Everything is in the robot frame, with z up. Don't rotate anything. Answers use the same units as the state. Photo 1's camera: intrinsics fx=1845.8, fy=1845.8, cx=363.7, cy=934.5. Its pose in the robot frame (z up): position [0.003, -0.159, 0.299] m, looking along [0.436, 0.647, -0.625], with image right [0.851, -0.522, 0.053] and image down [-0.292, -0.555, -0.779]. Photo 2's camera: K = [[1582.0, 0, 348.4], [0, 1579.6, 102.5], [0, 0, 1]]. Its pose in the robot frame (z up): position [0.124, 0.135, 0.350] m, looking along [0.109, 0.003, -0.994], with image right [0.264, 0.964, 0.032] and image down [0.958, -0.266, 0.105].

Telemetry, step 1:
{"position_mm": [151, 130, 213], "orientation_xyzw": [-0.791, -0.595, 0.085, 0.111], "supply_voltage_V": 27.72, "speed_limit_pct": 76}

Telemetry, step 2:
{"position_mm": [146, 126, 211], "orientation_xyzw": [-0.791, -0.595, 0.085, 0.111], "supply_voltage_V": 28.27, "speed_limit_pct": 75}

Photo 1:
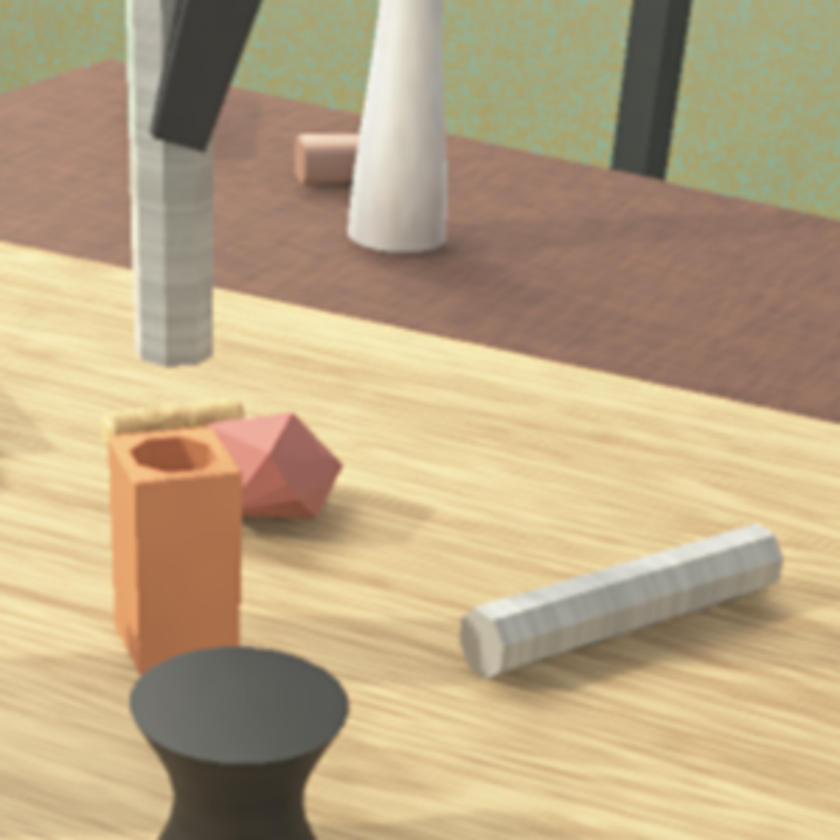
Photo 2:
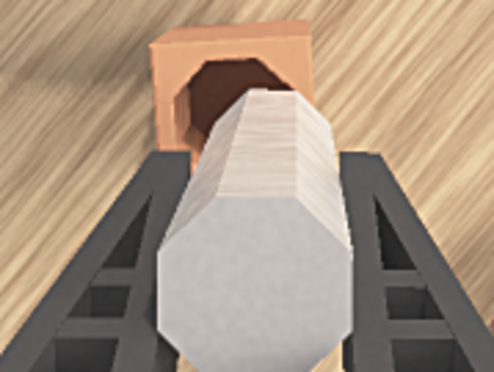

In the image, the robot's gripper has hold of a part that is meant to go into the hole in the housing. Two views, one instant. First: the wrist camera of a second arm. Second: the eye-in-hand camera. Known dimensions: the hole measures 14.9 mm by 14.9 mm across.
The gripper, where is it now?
[146, 126, 211]
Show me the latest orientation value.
[-0.791, -0.595, 0.085, 0.111]
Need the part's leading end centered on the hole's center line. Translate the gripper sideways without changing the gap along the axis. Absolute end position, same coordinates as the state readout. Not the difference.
[144, 122, 211]
